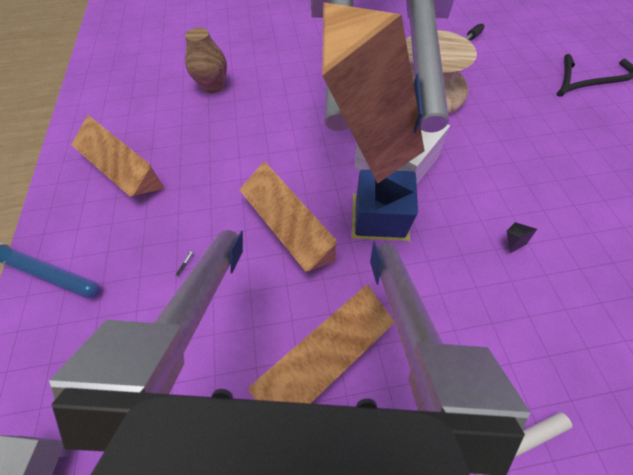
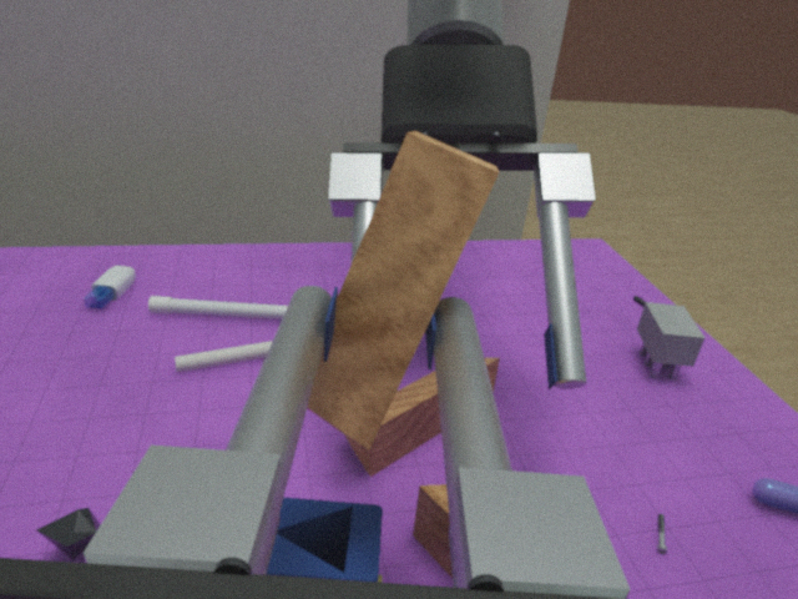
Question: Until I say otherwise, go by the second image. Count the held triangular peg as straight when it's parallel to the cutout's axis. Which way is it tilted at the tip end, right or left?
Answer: left
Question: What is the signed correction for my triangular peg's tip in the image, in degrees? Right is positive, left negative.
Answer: 19°
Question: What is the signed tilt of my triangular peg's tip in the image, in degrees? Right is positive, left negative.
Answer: -19°
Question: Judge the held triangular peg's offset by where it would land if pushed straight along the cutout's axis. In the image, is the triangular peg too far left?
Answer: No
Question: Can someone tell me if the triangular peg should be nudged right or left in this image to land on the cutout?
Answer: It should be nudged left.
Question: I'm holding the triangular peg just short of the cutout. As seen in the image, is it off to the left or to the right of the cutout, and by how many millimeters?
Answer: To the right, 4.8 mm
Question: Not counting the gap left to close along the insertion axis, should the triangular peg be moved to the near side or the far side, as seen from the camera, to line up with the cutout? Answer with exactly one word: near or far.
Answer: near
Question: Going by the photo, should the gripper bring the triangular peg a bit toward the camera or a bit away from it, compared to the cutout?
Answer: A bit toward the camera, 4.7 mm.
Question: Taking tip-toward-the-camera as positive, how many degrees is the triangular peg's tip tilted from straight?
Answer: 7 degrees
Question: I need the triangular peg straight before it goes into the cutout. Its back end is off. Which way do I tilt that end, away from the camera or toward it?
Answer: Toward the camera.
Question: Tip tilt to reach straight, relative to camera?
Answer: 7° away from the camera.
